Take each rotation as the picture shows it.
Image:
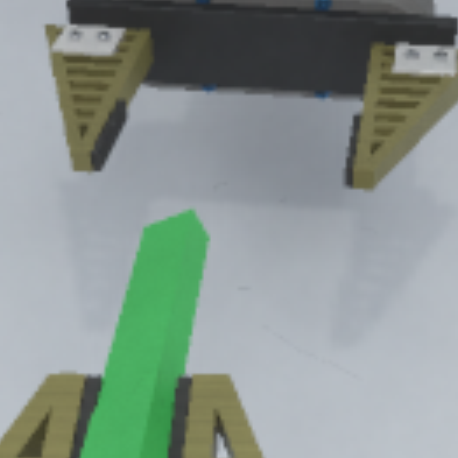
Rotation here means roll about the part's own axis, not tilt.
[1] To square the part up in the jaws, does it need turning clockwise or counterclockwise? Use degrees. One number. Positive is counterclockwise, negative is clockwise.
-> -23

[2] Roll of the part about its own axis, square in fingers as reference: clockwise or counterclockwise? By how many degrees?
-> Counterclockwise, 23°

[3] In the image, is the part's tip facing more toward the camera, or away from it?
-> Away
